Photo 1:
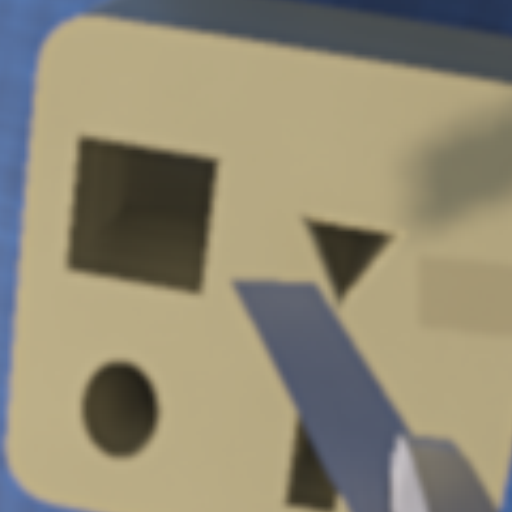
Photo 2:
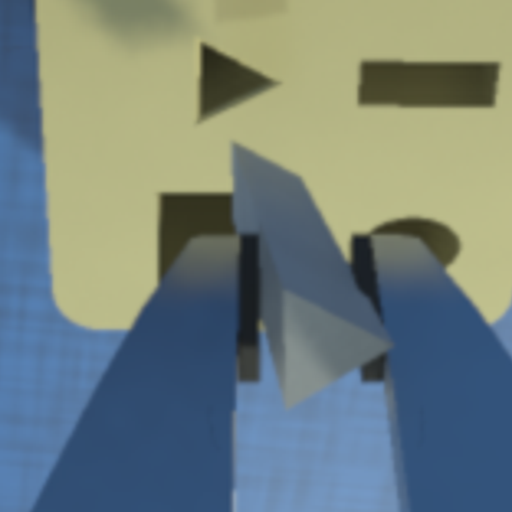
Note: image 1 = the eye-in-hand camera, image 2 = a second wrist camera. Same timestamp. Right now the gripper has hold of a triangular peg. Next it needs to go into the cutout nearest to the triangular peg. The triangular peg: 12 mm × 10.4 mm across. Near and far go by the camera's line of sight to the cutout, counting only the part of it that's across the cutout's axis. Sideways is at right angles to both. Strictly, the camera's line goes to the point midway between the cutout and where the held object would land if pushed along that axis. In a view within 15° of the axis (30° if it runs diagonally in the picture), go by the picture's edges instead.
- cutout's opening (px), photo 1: (349, 252)
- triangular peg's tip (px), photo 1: (270, 303)
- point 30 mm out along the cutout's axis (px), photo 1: (322, 323)
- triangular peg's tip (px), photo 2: (255, 178)
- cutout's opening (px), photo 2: (224, 81)
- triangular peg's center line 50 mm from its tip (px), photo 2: (283, 250)
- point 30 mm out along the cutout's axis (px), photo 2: (227, 186)
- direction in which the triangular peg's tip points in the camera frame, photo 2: [-0.08, -0.25, 0.96]
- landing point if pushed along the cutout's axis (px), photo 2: (252, 130)
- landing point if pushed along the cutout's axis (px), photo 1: (286, 271)
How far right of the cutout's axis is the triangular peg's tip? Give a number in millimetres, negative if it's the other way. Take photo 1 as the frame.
-7.3
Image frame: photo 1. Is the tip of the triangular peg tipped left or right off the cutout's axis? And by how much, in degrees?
left, 22°
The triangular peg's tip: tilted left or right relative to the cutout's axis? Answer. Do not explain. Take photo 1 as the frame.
left
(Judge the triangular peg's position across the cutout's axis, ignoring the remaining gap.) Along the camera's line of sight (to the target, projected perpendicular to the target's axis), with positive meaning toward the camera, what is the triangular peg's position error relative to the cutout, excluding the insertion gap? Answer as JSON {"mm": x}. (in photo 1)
{"mm": -6.6}
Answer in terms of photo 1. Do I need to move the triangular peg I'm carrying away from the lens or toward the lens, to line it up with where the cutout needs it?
I need to move it toward the lens.
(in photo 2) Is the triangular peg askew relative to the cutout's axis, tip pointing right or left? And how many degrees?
left, 3°
